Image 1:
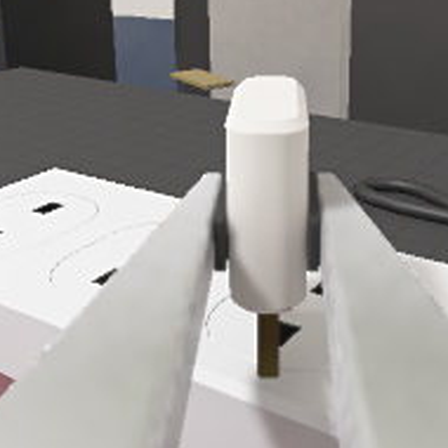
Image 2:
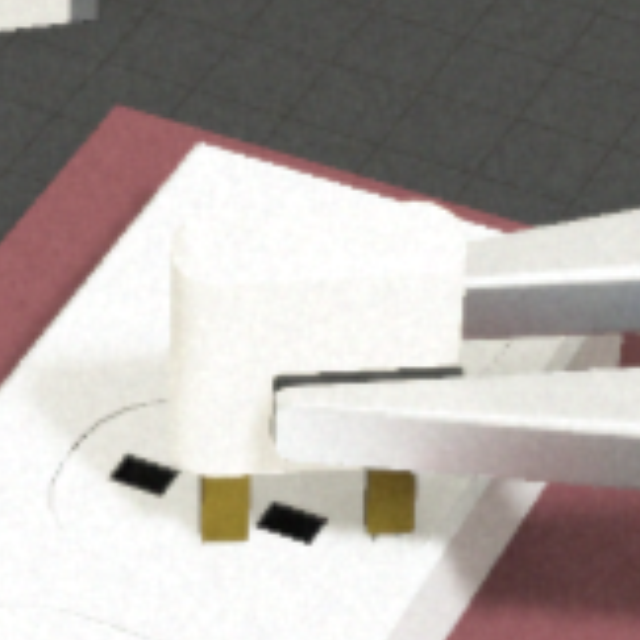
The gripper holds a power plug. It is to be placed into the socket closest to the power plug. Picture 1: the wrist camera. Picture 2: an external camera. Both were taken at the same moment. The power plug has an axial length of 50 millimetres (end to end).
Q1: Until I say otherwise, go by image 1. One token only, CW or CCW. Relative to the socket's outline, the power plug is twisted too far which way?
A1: CCW

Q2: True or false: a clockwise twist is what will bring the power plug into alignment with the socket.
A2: True

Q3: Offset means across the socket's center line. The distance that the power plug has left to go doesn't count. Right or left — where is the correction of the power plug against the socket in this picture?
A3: Right

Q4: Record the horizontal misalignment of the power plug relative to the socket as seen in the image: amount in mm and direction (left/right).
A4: 7.5 mm left

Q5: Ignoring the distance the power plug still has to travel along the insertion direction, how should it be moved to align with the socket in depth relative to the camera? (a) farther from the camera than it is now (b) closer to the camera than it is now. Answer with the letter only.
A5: a

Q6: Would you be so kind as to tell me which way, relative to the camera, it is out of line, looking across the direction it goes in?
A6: Toward the camera

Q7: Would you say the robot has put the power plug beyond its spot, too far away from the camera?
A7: No
